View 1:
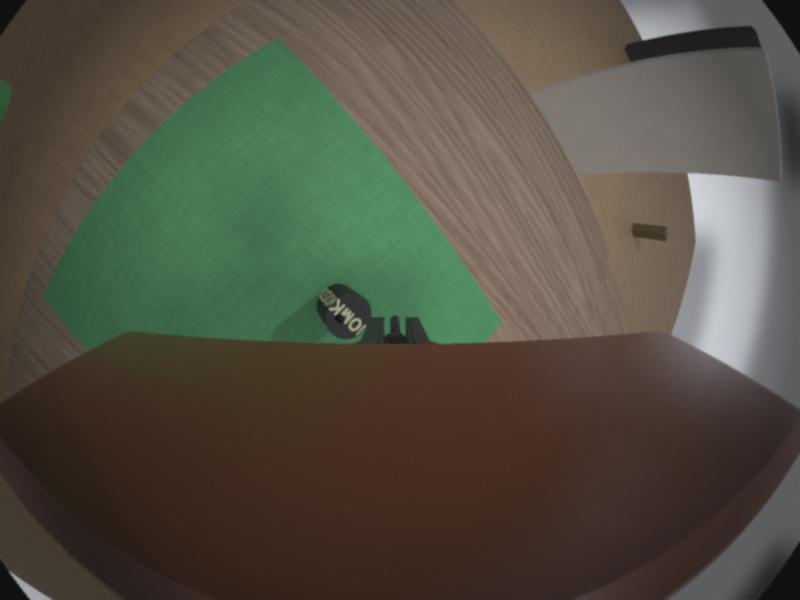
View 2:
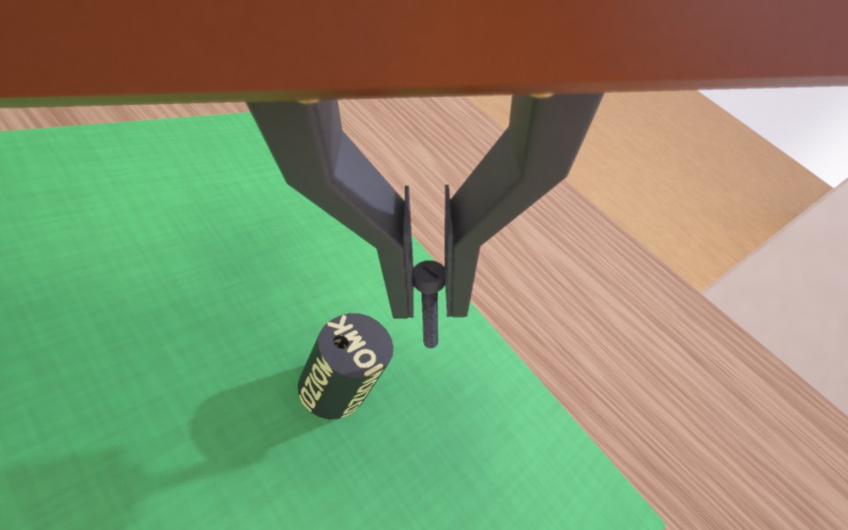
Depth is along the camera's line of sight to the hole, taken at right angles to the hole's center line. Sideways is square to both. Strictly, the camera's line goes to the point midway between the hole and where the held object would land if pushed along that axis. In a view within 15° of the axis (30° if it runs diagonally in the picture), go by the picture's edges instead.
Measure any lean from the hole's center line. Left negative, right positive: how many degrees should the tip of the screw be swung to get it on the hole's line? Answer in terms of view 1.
-24°
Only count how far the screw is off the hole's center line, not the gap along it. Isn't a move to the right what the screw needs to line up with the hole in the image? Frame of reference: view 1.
No
